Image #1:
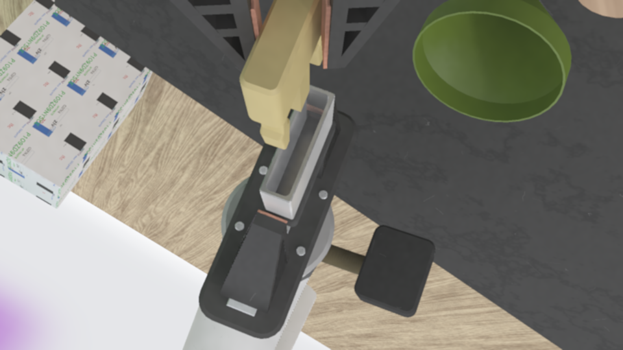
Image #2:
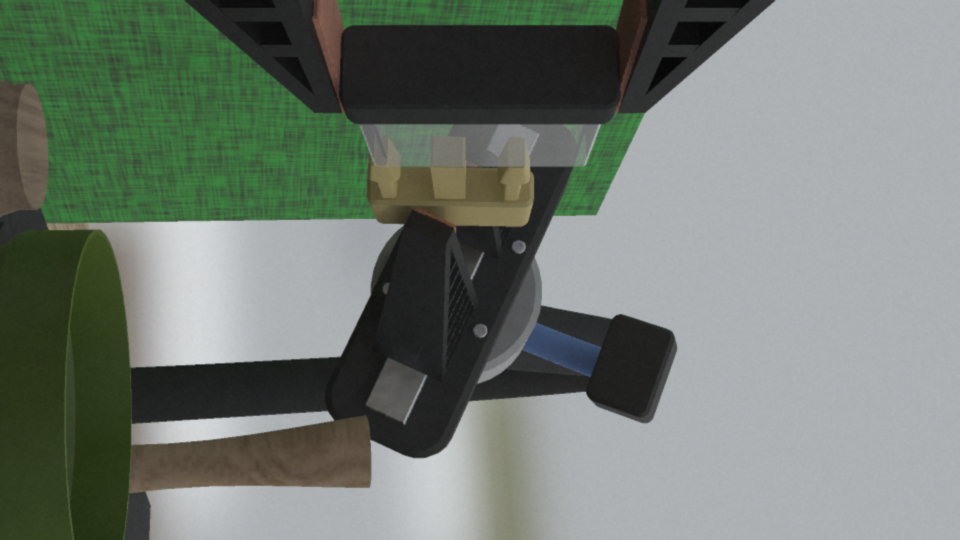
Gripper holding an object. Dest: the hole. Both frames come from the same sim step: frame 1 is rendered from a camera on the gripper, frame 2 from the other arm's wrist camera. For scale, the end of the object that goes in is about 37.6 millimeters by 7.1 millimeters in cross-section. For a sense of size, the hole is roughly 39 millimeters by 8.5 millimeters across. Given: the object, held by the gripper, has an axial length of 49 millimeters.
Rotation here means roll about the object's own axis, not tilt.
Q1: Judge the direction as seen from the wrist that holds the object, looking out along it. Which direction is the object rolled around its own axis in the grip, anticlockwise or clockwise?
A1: clockwise
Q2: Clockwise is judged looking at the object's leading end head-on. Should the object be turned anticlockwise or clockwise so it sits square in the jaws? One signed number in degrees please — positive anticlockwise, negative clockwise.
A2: -24
